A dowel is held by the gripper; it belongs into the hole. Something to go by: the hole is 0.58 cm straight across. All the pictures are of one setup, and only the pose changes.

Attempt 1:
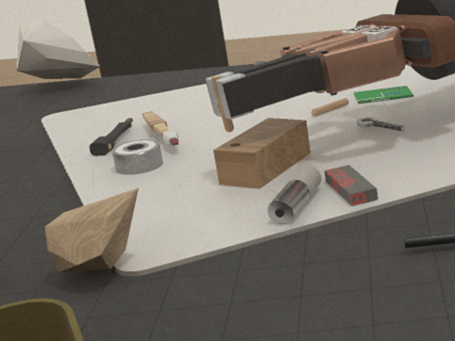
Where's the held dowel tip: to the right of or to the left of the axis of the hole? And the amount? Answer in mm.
left, 1.7 mm
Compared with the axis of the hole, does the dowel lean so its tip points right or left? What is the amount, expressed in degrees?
right, 5.2°
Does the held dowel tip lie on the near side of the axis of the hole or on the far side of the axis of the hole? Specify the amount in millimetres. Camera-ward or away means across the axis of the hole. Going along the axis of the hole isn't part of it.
far side, 1.0 mm
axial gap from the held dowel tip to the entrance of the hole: 7.9 mm

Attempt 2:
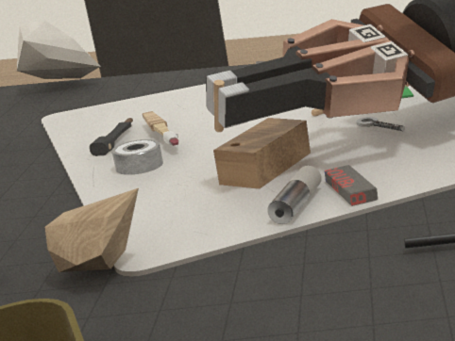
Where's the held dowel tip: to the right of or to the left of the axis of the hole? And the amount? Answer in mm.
left, 8.0 mm
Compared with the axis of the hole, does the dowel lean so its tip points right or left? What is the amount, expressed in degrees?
left, 7.6°
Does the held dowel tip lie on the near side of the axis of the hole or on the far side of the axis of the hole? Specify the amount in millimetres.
near side, 4.5 mm
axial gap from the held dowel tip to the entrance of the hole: 10.9 mm

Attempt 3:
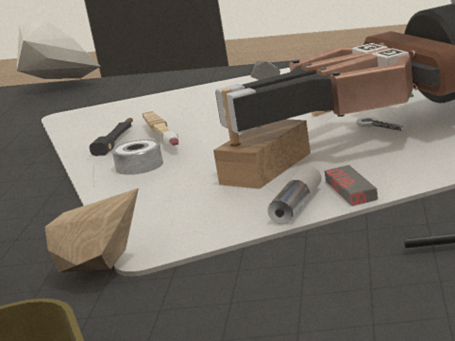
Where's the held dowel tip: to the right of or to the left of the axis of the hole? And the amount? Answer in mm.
0.0 mm
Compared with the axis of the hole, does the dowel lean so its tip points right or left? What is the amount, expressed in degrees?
right, 0.1°
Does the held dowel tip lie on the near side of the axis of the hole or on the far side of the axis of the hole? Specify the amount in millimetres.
0.0 mm
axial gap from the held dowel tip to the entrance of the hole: 0.2 mm
